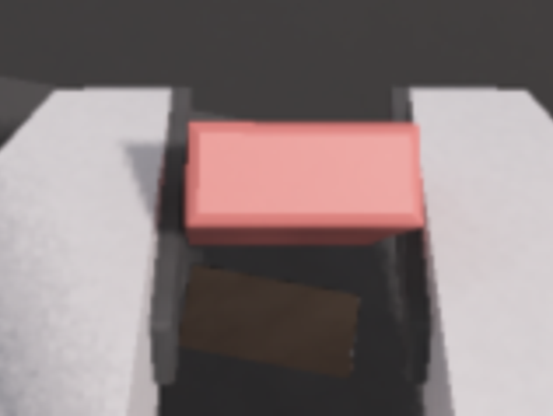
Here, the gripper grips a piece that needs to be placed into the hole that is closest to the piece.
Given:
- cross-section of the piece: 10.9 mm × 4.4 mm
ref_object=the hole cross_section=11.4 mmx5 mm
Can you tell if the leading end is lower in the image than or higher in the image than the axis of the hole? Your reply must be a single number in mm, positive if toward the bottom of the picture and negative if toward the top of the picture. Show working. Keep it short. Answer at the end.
Leading end at (277, 205), hole at (268, 319)
Gap along the axis ≈ 8.5 mm
Pushed straight in, it lands at (279, 220)
Its miss has a component of 98.4 px toward the top of the picture
Scale that way ≈ 16.69 px/mm
Offset = 98.4 / 16.69 = 5.9 mm
Answer: -5.9

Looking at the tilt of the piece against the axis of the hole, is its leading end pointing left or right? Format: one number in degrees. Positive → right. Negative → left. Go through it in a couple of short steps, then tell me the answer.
Leading end at (277, 205)
20 mm back along its center line: (297, 182)
If it were straight, that would be at (272, 157)
The difference has a component of 25.2 px right
At about 20.02 px/mm, that's 25.2 / 20.02 = 1.3 mm
Its tail end leans asin(1.3 / 20) = 4° that way, so its leading end points left
Answer: -4

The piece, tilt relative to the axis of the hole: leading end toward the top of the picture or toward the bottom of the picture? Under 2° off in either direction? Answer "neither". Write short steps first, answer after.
Leading end at (277, 205)
20 mm back along its center line: (297, 182)
If it were straight, that would be at (272, 157)
The difference has a component of 24.8 px toward the bottom of the picture
At about 21.38 px/mm, that's 24.8 / 21.38 = 1.2 mm
Its tail end leans asin(1.2 / 20) = 3° that way, so its leading end points toward the top of the picture
Answer: up

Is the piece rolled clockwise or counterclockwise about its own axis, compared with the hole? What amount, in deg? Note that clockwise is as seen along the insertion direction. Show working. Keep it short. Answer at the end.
Across its leading end, its midline runs from (198, 205) to (357, 205)
Matched to the hole, that would run from (199, 190) to (356, 220)
So it's rolled about 10° counterclockwise
Answer: 10° counterclockwise

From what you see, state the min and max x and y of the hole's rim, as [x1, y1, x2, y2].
[174, 261, 360, 378]

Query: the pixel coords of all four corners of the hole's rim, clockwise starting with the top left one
(190, 261), (360, 293), (349, 378), (174, 345)

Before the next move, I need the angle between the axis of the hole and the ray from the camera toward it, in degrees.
3

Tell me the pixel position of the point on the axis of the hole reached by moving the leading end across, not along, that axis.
(265, 311)

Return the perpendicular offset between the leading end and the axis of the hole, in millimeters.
5.9
